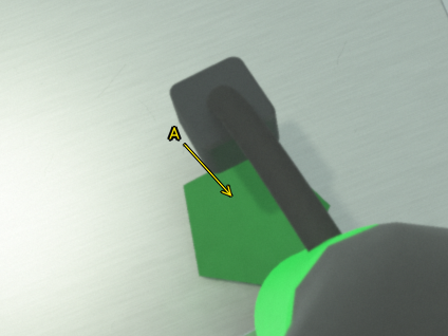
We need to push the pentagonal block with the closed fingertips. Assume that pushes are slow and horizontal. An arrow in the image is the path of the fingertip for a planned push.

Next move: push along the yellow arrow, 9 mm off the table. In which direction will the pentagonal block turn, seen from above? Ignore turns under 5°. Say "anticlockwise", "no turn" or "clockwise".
no turn
